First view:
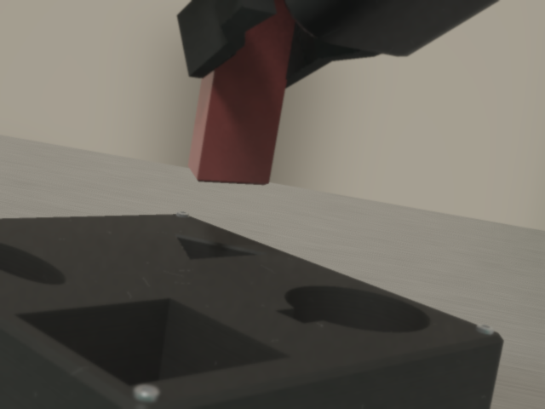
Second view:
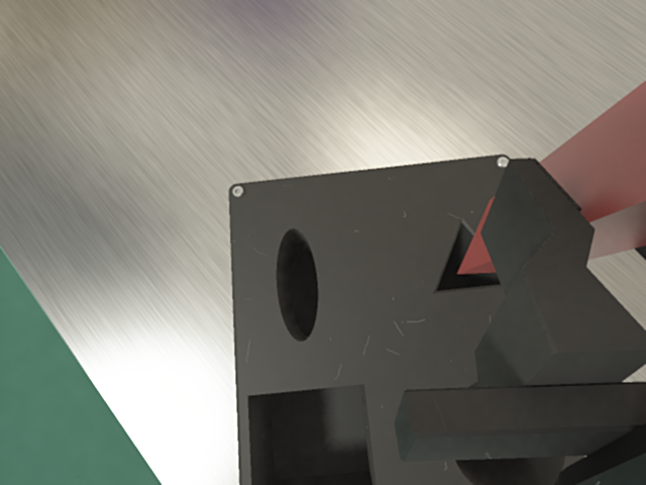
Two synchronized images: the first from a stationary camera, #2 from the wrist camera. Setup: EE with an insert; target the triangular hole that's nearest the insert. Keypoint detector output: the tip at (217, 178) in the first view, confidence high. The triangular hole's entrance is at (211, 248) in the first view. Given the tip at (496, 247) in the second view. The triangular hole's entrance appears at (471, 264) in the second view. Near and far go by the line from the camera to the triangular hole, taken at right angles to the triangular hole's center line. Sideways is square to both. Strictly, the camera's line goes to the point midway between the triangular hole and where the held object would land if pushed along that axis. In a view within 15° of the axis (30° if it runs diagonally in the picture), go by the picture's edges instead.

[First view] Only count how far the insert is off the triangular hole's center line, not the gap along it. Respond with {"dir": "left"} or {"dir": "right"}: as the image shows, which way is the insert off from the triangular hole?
{"dir": "left"}
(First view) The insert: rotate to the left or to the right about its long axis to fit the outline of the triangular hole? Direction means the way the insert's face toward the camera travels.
Right
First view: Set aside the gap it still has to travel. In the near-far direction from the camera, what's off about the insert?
It's too far from the camera.
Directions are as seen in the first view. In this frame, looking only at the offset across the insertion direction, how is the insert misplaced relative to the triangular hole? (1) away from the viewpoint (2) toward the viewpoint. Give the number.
1
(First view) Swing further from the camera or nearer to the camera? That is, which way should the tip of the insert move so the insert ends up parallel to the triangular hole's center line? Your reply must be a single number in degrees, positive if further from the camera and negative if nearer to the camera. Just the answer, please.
+1
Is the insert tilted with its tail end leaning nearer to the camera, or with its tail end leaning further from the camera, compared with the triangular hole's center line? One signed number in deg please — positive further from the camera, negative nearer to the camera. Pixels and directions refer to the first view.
+1
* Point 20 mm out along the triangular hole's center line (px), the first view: (219, 193)
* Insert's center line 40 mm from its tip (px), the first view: (236, 66)
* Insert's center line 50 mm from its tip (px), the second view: (600, 200)
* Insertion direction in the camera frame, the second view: [0.04, 0.23, 0.97]
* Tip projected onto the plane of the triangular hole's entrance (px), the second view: (470, 259)
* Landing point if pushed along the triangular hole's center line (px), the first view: (207, 246)
